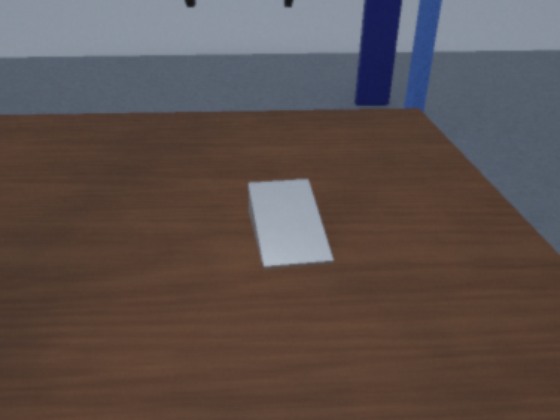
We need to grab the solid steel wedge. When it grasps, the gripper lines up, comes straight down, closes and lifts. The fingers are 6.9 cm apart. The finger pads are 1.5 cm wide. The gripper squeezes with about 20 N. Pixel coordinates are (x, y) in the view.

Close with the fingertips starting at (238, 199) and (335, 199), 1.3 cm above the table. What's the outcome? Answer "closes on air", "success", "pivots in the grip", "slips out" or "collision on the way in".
success
